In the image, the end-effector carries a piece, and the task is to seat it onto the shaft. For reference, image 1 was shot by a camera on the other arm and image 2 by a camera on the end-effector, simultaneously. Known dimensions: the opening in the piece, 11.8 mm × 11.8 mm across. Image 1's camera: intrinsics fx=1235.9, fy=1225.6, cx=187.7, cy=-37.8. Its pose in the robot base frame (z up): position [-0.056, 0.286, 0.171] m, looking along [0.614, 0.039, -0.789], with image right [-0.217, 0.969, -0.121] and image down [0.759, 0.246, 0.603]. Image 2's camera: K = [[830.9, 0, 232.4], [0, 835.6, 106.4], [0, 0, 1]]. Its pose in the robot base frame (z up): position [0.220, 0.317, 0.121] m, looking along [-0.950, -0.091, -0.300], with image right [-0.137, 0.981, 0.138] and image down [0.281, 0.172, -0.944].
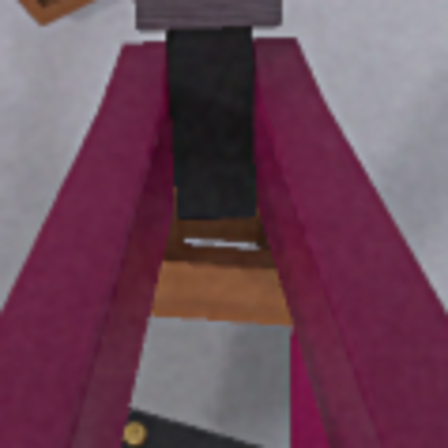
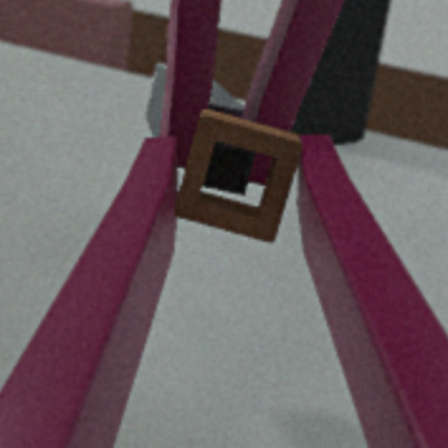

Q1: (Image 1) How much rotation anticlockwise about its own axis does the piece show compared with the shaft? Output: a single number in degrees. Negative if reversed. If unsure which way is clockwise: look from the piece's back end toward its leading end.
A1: -2
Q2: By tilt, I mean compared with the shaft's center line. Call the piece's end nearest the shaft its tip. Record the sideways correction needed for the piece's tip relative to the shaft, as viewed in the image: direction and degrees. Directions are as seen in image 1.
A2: Left, 10°
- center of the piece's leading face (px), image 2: (237, 169)
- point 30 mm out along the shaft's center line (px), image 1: (221, 367)
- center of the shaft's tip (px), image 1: (215, 201)
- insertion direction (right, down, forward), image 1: [-0.04, -0.89, -0.45]
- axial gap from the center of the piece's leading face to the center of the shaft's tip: 2.3 mm
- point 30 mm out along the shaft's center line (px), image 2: (256, 208)
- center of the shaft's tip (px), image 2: (227, 167)
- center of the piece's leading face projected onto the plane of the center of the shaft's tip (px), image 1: (227, 203)
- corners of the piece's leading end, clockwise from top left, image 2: (202, 107), (300, 135), (272, 230), (175, 203)
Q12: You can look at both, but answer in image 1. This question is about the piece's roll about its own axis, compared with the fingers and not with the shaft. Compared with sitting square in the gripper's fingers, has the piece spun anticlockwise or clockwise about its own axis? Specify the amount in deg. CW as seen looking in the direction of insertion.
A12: clockwise, 16 deg
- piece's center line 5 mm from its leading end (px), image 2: (237, 175)
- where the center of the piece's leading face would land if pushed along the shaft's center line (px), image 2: (235, 167)
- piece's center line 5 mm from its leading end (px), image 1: (222, 245)
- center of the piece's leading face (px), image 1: (227, 217)
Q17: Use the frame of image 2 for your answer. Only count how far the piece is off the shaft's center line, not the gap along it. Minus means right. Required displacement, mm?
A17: 1.6 mm
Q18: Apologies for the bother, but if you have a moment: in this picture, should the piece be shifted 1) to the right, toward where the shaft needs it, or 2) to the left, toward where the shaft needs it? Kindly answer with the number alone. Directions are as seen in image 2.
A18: 2
